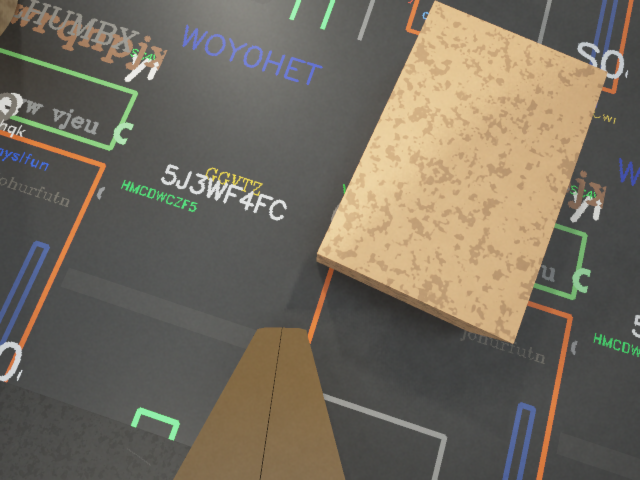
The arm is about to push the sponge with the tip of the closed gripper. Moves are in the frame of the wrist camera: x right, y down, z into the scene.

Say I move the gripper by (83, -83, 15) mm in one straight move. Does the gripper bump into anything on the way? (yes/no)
yes
